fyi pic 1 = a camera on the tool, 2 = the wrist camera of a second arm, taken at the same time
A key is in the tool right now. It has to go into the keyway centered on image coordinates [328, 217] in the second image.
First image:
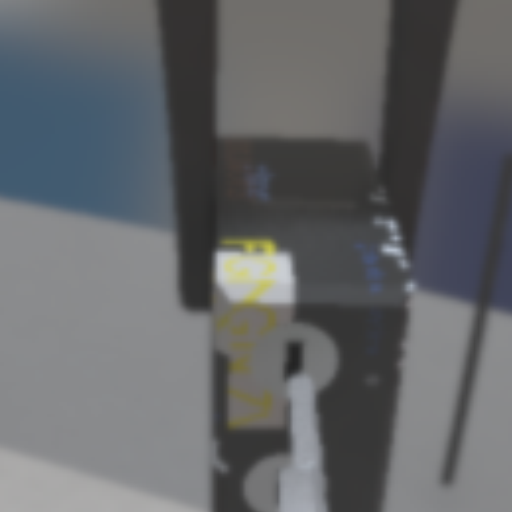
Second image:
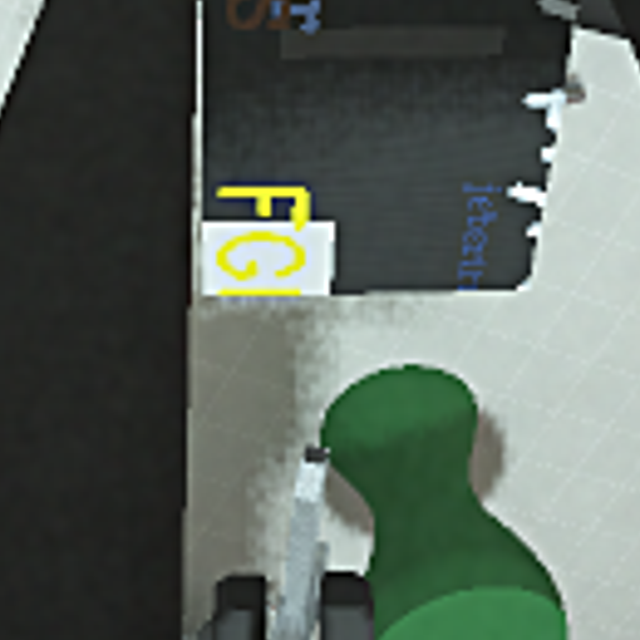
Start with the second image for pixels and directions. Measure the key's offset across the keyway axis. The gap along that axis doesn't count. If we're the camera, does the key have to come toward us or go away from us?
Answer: away from us
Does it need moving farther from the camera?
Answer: Yes.
